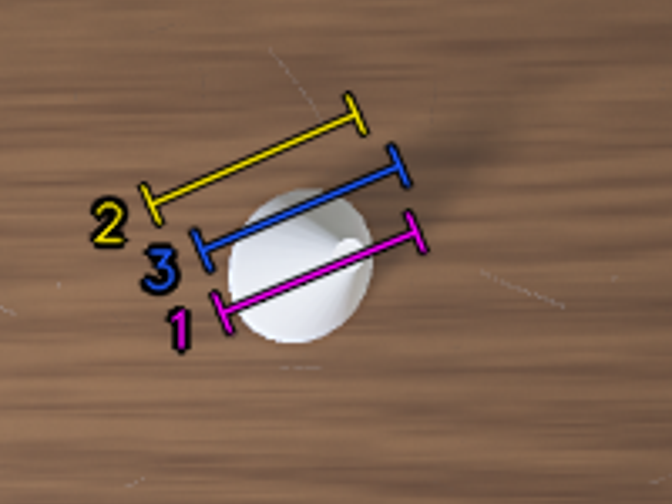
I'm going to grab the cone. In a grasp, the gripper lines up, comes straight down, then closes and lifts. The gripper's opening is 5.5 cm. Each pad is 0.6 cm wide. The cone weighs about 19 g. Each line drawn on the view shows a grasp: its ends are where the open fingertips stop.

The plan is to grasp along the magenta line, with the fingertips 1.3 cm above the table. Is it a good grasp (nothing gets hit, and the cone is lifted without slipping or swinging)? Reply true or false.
true
